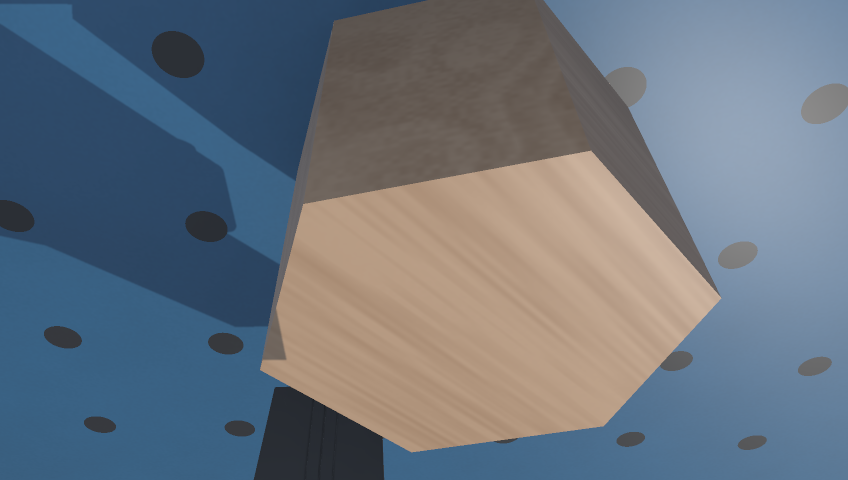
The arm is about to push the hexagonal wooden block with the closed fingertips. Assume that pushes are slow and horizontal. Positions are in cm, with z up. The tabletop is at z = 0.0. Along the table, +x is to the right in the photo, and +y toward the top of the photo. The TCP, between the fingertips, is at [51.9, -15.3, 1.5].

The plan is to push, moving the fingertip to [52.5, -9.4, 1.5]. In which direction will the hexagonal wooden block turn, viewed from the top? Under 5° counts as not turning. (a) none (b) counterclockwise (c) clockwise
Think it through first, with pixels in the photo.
The push goes from [329, 401] to [328, 141].
In the photo, it goes mostly up.
The center of mass is at [467, 221]. Projected to the push's height, it's at [465, 200].
The push's line passes left of the center of mass.
Pushing up, left of the center of mass, turns it clockwise.
Answer: c
